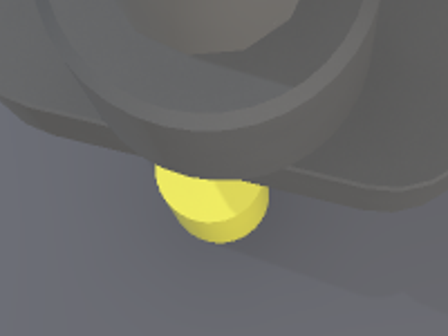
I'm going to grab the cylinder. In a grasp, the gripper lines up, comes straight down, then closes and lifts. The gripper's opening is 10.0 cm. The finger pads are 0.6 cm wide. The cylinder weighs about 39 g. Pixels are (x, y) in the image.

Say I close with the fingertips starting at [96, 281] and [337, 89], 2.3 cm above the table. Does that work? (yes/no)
yes
